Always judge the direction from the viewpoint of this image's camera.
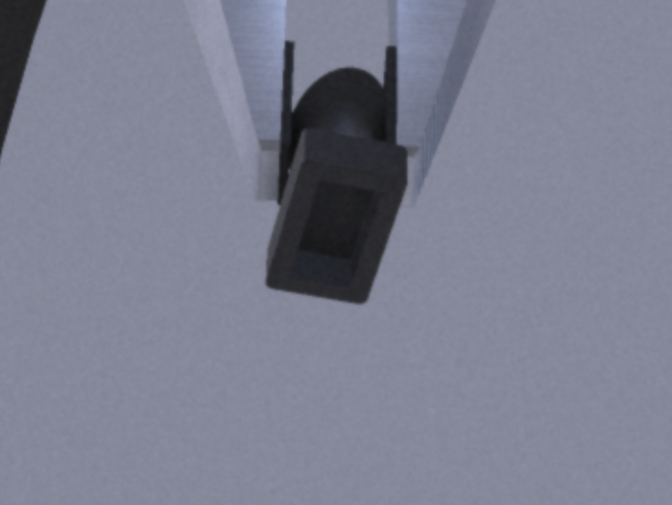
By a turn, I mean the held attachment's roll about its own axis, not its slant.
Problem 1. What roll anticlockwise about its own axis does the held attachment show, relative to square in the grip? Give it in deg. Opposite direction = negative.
-11
